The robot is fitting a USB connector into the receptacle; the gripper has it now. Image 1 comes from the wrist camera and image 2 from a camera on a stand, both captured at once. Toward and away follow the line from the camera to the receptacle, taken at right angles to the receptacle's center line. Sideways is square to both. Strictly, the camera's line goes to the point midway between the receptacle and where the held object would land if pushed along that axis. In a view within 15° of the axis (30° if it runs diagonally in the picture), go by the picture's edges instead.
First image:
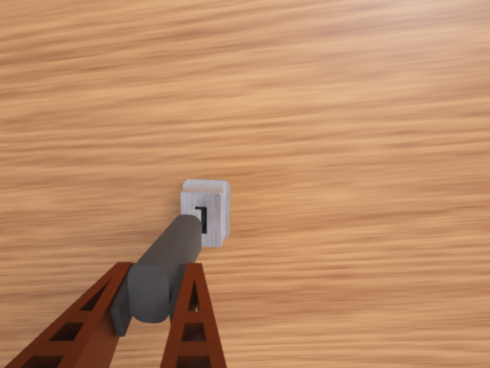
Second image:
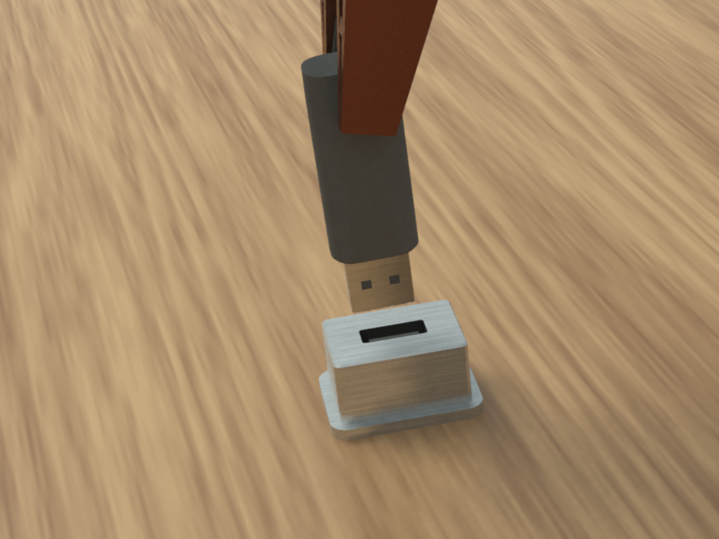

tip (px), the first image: [195, 223]
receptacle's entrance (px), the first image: [201, 220]
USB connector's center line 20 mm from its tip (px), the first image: [181, 244]
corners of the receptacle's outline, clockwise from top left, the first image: [194, 206], [206, 206], [207, 234], [195, 233]
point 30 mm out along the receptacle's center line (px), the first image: [182, 254]
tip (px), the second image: [382, 302]
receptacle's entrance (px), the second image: [393, 331]
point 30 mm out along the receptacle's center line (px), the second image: [377, 190]
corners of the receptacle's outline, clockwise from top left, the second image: [358, 330], [422, 319], [428, 332], [362, 343]
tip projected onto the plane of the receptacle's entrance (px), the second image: [385, 334]
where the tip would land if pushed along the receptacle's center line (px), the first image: [199, 217]
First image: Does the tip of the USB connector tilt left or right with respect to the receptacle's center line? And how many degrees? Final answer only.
2° right
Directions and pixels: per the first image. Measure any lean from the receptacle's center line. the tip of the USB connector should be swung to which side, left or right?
left
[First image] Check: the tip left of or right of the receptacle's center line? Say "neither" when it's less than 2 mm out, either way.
neither
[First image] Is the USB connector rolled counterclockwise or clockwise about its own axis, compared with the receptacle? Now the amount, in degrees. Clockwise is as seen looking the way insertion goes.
1° clockwise
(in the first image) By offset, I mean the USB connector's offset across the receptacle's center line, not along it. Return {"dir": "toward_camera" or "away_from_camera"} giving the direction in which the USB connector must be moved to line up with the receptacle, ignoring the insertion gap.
{"dir": "away_from_camera"}
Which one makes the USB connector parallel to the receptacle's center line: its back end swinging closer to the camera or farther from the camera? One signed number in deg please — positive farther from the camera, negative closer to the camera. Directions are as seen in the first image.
1
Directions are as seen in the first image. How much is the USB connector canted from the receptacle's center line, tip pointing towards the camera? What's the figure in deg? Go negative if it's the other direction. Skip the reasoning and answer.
-1
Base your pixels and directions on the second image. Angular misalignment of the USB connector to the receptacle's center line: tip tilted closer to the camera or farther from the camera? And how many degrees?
1° farther
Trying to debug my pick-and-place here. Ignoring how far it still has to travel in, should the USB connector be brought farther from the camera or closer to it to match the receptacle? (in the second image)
Farther
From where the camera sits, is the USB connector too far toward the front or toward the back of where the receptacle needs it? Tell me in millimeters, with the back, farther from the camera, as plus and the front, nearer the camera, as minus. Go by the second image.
-0.9 mm
